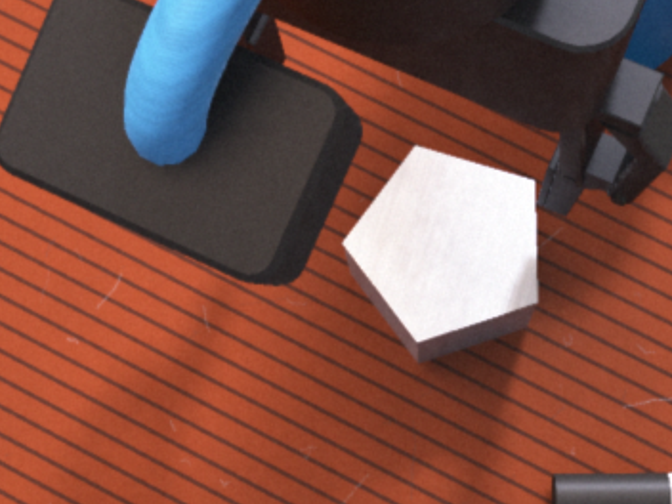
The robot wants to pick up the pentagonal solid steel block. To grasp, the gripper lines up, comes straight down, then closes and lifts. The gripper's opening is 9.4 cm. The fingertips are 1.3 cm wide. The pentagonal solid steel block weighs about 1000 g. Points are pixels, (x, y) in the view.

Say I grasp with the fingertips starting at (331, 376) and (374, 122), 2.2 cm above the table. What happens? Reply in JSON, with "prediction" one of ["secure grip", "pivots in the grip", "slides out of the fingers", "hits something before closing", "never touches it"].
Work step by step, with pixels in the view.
Way in: clear.
The fingers overlap it by 2.1 cm from their tips.
They meet a corner or a slope.
That's too steep for friction to hold.
Answer: {"prediction": "slides out of the fingers"}
